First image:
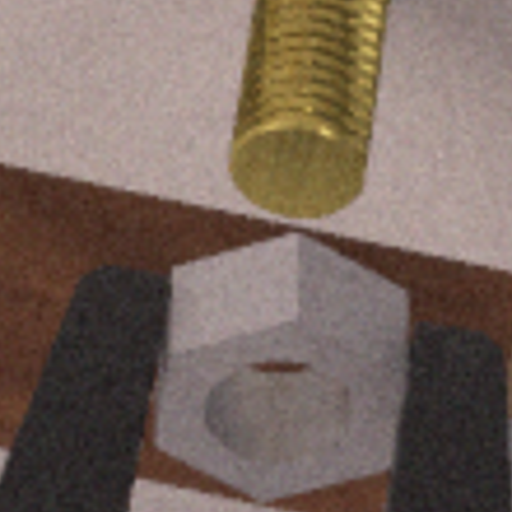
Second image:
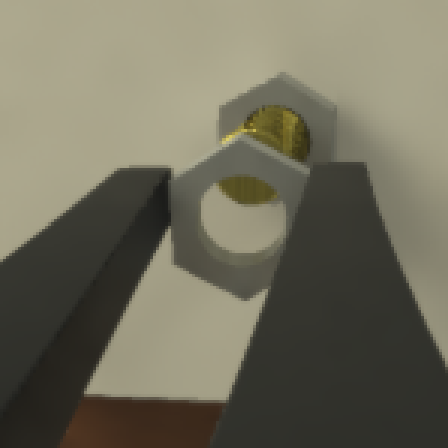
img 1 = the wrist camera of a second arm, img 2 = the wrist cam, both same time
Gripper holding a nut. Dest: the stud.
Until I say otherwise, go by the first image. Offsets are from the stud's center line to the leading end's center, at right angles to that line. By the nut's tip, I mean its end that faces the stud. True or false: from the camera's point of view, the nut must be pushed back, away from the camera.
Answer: False
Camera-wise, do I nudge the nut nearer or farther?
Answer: nearer
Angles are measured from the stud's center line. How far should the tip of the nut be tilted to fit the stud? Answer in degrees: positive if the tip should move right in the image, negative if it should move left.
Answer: +6°
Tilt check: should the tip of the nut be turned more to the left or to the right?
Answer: right
